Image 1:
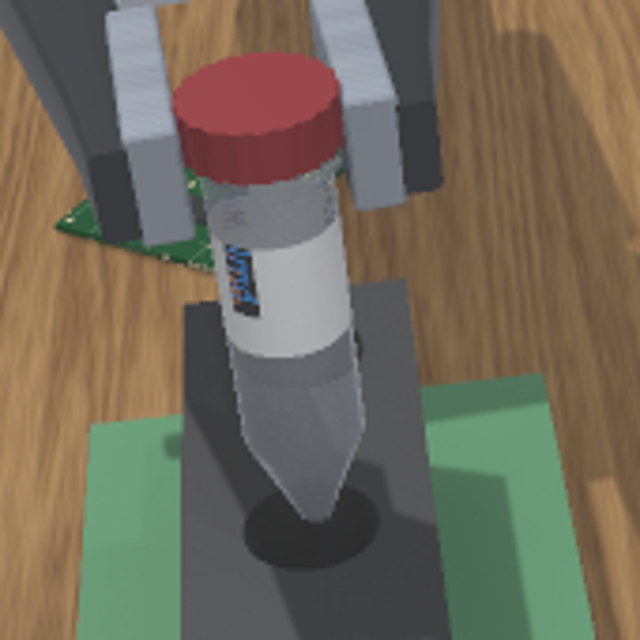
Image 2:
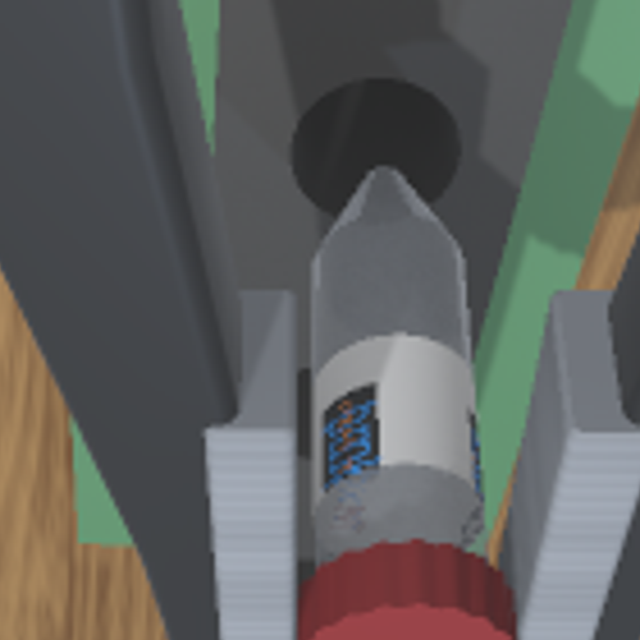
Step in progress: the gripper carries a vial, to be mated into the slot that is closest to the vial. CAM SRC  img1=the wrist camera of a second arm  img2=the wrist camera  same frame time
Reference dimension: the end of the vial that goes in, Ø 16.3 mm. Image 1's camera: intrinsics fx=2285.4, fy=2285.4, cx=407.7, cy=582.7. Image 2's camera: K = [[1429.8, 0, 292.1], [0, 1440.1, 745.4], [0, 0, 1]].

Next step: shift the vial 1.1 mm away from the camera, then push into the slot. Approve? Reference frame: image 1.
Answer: Yes. It's already straight, so go ahead.
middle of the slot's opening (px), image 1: (311, 525)
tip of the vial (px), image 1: (316, 512)
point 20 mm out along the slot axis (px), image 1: (293, 409)
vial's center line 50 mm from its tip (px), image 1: (270, 199)
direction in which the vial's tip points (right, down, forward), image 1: [0.09, 0.75, 0.65]
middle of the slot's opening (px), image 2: (375, 155)
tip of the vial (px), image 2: (383, 181)
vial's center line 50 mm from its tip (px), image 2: (400, 538)
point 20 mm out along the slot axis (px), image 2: (380, 281)
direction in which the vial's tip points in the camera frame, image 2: [0.00, -0.87, 0.50]
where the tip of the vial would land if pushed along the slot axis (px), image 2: (382, 163)
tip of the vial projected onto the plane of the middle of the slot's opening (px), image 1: (318, 529)
